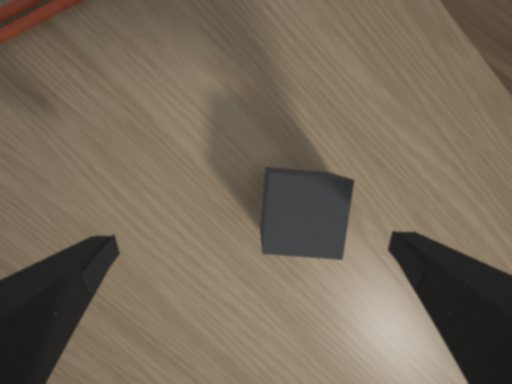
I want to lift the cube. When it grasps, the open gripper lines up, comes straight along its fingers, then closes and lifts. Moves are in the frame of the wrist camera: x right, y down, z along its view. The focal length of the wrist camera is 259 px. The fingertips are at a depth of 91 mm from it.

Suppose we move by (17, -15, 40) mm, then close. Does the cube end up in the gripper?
Yes.
